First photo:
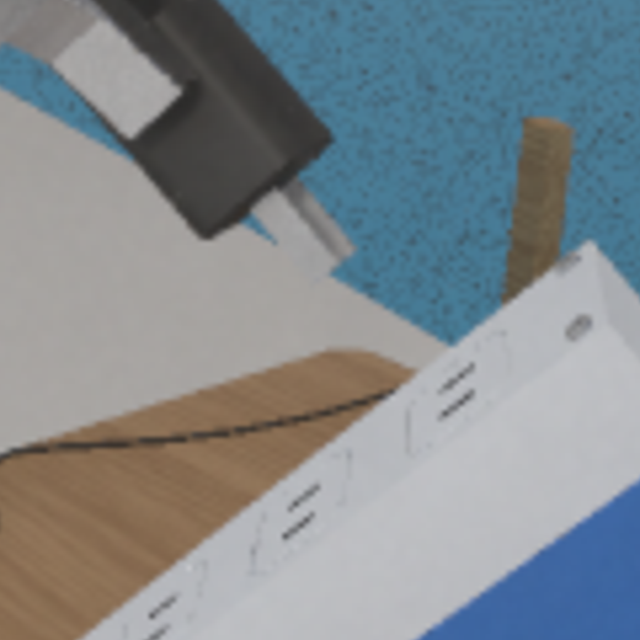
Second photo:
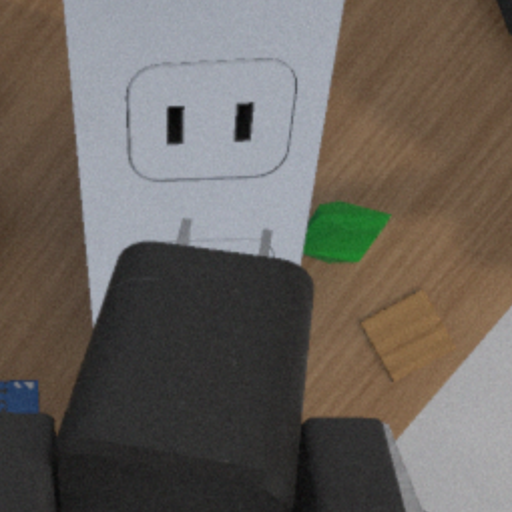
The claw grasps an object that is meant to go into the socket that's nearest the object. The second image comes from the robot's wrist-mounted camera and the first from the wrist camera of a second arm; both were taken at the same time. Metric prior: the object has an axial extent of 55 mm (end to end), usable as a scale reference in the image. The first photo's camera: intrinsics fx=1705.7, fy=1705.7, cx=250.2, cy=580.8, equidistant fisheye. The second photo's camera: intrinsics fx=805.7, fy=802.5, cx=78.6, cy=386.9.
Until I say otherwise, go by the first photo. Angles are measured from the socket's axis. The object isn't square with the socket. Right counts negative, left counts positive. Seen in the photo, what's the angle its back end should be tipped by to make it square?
3.3°
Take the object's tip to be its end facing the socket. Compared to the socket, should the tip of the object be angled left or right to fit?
Right.
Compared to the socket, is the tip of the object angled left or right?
Left.
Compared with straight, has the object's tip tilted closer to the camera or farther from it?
Closer to the camera.
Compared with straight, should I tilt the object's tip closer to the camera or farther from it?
Farther from the camera.
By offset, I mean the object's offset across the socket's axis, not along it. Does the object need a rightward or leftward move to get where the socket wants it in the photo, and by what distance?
Rightward, 1.0 mm
